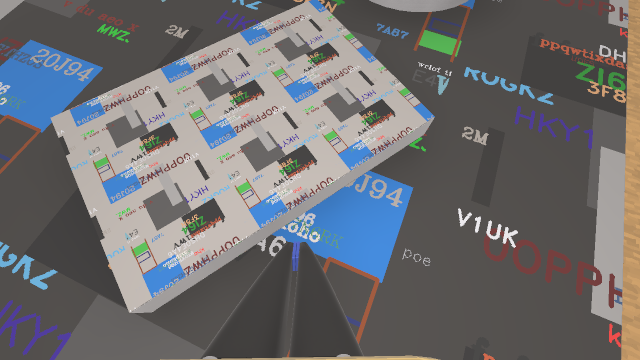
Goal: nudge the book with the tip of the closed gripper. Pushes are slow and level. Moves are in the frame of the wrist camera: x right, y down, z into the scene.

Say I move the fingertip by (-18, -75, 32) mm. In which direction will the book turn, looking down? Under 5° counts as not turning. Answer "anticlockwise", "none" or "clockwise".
anticlockwise

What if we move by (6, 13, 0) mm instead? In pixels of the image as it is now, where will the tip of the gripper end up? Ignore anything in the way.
(308, 272)

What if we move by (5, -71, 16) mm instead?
(306, 123)

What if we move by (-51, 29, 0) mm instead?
(202, 300)
